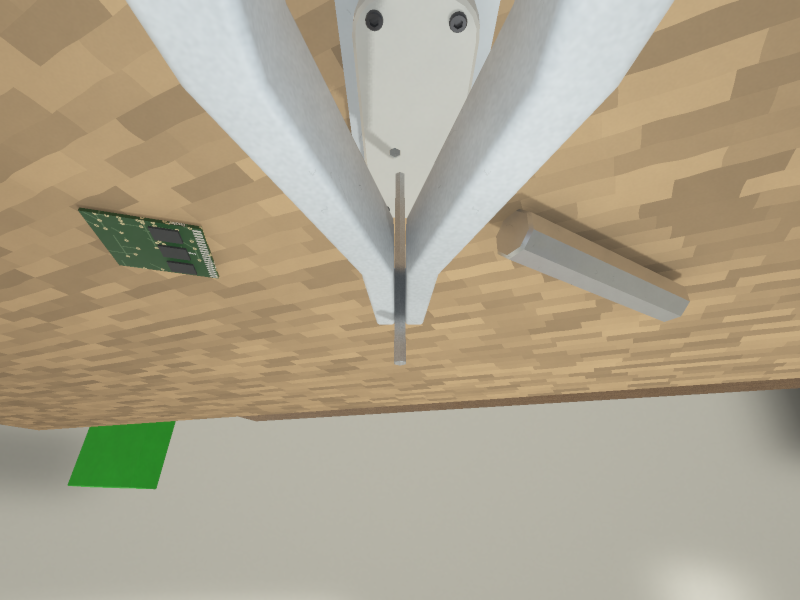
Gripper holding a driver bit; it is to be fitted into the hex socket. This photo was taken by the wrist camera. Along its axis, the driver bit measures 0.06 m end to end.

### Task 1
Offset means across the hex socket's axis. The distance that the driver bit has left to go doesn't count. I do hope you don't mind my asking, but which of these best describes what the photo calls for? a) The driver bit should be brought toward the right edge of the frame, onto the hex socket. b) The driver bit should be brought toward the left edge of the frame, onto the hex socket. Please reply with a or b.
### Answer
b
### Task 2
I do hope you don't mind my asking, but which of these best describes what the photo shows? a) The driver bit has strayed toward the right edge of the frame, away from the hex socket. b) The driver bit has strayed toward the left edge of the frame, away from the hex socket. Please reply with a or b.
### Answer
a
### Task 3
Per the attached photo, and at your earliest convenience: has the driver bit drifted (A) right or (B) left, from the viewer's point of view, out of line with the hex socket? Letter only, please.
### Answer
A
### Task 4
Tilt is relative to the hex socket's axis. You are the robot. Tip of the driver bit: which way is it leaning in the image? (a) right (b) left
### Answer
b
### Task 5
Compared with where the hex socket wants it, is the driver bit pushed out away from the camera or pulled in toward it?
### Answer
Pushed out
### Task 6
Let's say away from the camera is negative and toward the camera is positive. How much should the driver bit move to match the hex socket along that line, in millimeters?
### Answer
+3 mm
